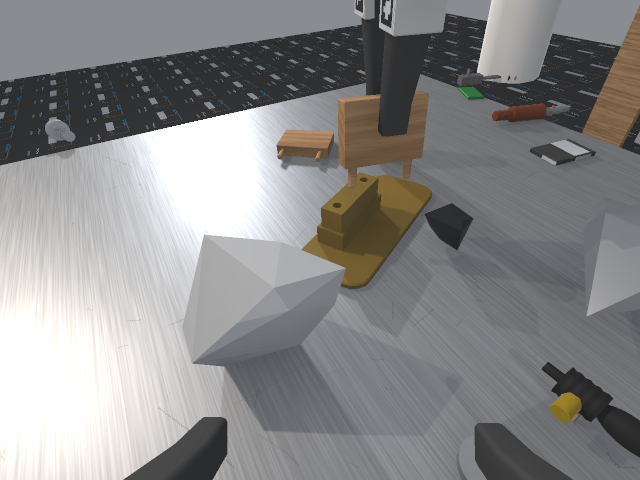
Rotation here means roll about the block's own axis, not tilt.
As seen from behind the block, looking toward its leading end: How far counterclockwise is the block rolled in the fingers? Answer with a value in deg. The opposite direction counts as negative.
6
